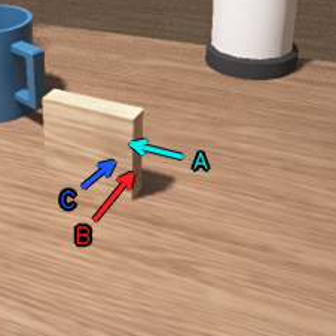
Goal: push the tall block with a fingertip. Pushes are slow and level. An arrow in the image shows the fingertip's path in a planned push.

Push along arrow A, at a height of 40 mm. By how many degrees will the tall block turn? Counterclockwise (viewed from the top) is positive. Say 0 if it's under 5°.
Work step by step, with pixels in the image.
The push goes from [181, 156] to [132, 144].
In the image, it goes mostly left.
The center of mass is at [92, 143]. Projected to the push's height, it's at [92, 134].
The push's line passes through the center of mass.
Pushing left, through the center of mass, slides it with almost no turn.
Answer: 0
